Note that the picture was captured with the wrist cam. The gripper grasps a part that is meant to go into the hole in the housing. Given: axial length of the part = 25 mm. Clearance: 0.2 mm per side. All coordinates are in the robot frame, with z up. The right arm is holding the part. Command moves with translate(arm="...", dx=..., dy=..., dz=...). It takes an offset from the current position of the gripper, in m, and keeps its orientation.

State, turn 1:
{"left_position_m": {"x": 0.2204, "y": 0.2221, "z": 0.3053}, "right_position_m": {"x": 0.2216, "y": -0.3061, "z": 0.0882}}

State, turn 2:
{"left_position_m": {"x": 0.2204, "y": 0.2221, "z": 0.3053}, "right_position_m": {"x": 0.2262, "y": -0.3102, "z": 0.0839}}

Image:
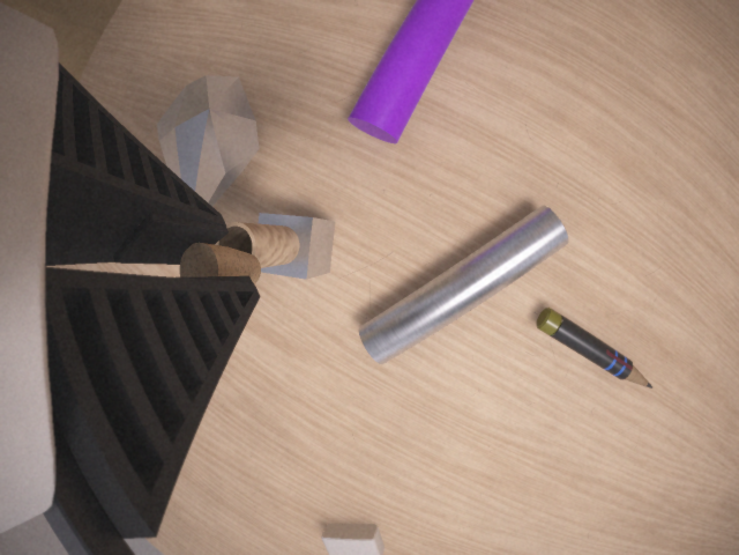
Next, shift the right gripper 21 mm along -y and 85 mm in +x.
translate(arm="right", dx=0.0850, dy=-0.0210, dz=0.0000)

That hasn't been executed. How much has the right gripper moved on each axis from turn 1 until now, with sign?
{"x": 0.0046, "y": -0.0041, "z": -0.0043}

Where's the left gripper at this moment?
{"x": 0.2204, "y": 0.2221, "z": 0.3053}

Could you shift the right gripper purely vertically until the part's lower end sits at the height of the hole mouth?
translate(arm="right", dx=0.0000, dy=0.0000, dz=-0.0006)
